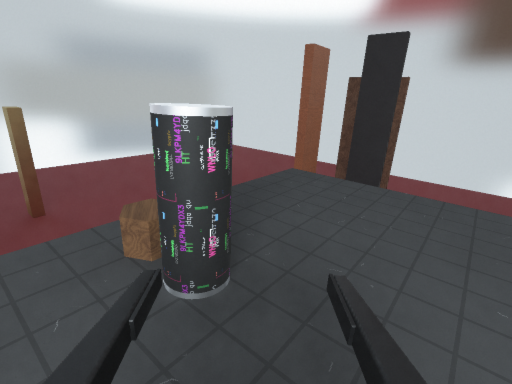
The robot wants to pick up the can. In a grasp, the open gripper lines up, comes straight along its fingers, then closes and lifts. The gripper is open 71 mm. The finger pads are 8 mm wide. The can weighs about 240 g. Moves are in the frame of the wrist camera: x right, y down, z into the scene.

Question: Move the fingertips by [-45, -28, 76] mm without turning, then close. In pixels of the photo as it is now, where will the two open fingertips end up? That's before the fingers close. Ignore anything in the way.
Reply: [134, 203] and [235, 207]

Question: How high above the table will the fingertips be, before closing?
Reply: 66 mm

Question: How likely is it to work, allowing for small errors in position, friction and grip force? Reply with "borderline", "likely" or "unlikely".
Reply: borderline

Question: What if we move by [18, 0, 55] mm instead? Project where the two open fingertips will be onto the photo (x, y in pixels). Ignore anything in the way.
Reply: [220, 249] and [332, 252]

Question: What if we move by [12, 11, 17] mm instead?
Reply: [197, 288] and [341, 292]
